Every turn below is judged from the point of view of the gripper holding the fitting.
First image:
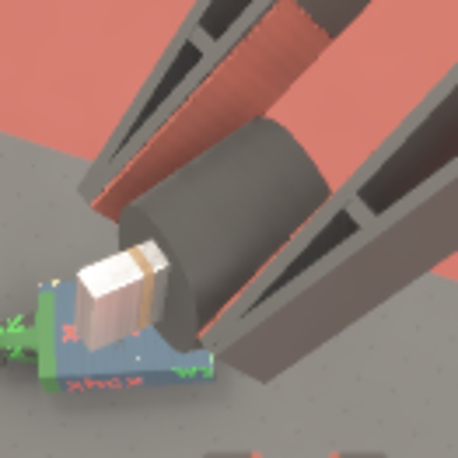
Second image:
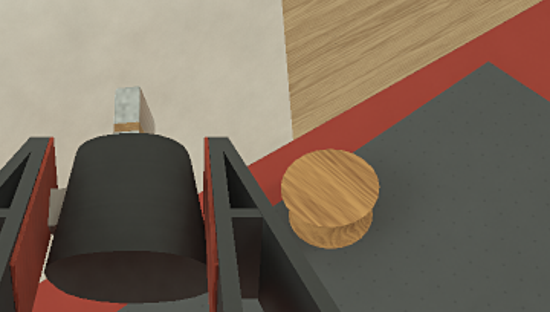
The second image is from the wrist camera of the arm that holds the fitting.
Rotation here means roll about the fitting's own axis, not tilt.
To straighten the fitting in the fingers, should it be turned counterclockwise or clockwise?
Clockwise
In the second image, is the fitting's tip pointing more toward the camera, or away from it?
Away
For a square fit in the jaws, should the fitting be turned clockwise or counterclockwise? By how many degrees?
Clockwise, 10°
